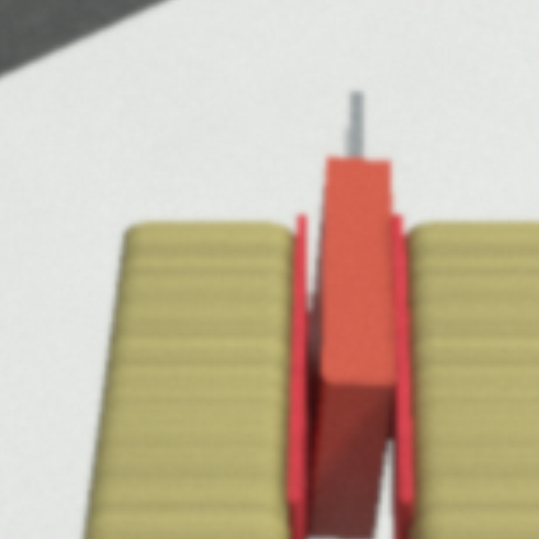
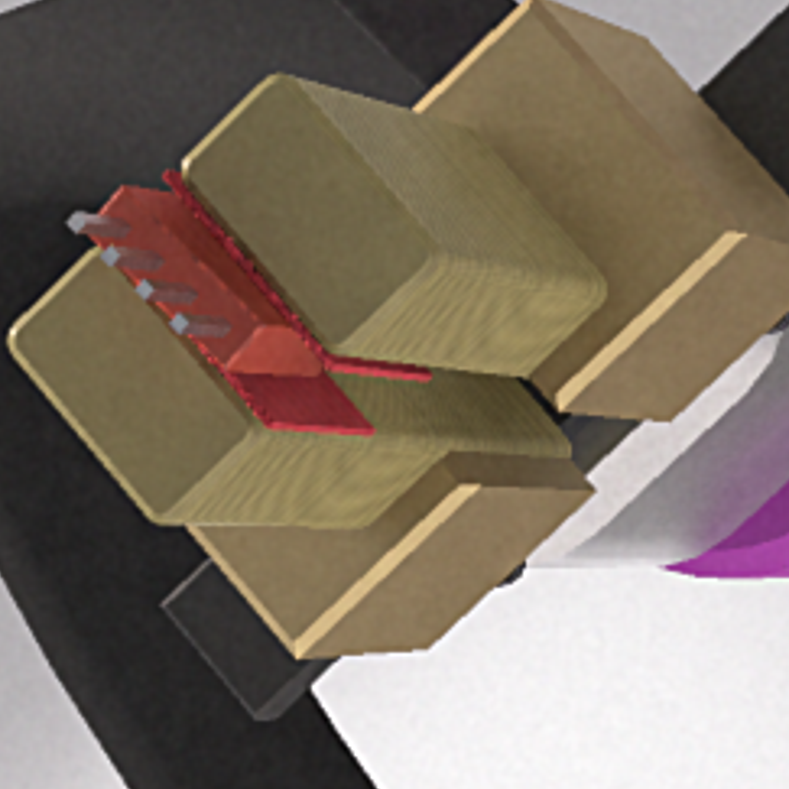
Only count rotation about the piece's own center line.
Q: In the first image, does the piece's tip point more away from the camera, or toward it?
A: Away
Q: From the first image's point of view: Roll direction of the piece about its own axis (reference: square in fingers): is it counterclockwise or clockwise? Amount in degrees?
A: Clockwise, 4.7°
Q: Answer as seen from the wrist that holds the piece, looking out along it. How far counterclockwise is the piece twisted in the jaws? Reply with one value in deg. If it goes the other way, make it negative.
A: -4.7
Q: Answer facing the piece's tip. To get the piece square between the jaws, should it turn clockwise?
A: Yes
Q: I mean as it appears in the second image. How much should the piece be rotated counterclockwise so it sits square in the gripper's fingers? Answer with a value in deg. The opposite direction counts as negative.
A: -4.7
